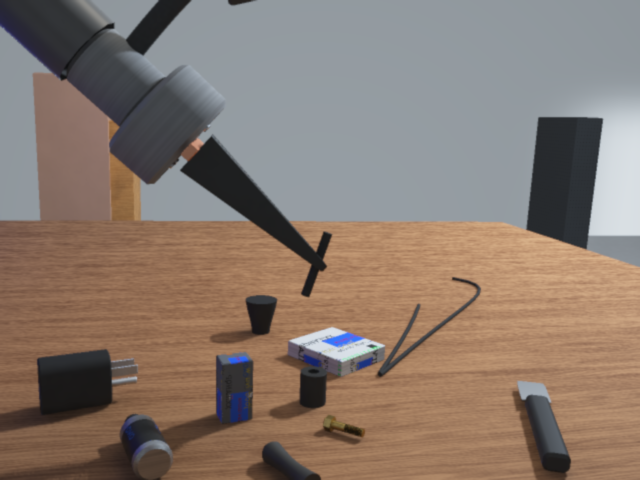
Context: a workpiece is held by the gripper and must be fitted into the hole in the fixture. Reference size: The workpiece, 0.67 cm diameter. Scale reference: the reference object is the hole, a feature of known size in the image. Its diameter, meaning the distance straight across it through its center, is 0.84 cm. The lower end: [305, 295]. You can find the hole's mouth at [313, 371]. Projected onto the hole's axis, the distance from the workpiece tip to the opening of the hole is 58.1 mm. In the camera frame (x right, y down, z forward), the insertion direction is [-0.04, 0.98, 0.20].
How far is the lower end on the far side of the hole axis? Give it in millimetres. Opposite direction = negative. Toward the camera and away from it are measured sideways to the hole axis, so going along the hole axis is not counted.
-1
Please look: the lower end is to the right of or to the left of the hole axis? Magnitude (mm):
8 mm left
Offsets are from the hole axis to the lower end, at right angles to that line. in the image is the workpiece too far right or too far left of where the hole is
too far left
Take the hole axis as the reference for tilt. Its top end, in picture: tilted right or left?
right
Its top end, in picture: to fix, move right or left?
left
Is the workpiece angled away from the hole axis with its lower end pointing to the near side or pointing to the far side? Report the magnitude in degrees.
2° to the near side
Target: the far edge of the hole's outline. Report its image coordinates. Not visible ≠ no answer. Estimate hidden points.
[313, 369]
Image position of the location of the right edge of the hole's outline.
[319, 371]
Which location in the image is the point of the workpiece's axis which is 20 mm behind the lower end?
[314, 269]
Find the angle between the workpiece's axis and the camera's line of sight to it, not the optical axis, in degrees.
77
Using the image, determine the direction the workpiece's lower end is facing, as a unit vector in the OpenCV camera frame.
[-0.34, 0.93, 0.15]
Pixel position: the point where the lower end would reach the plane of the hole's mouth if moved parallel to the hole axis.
[302, 371]
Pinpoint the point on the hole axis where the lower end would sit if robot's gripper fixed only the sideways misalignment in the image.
[316, 295]
